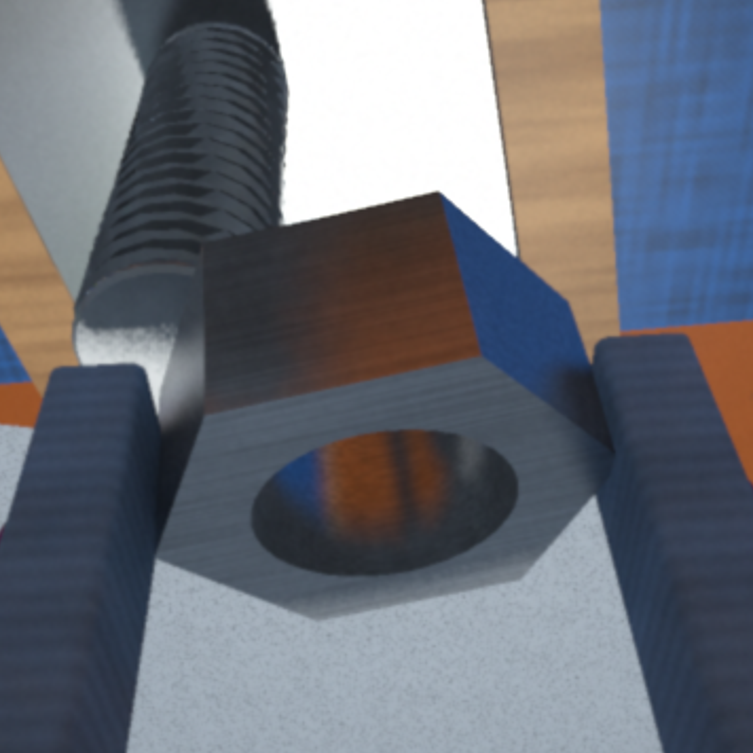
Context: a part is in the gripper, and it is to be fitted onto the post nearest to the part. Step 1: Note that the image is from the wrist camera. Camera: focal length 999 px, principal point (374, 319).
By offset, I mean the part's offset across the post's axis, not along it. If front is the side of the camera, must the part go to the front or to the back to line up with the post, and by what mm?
To the back, 5.7 mm.
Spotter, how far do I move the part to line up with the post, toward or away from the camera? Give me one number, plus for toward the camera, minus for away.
-5.7 mm
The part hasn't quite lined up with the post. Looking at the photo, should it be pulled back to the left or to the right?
It should be pulled back to the left.
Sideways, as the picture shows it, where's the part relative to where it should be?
Too far right
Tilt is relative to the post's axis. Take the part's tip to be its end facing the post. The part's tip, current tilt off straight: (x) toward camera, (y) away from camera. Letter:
x
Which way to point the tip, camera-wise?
Away from the camera.
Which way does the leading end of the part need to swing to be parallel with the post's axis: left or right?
Right
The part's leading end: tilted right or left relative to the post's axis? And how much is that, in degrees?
6° left
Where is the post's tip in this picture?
(173, 349)
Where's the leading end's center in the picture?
(361, 344)
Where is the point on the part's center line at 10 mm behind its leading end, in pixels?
(378, 461)
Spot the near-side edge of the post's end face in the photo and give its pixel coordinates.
(173, 273)
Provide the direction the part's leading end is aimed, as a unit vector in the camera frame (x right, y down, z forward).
[-0.12, -0.73, 0.67]
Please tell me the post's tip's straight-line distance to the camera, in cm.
7.8 cm
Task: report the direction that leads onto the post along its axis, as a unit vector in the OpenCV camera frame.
[-0.04, -0.63, 0.77]
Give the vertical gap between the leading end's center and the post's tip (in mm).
4.6
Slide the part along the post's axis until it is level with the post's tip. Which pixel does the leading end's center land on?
(359, 304)
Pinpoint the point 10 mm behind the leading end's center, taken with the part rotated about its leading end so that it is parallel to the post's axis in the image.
(365, 447)
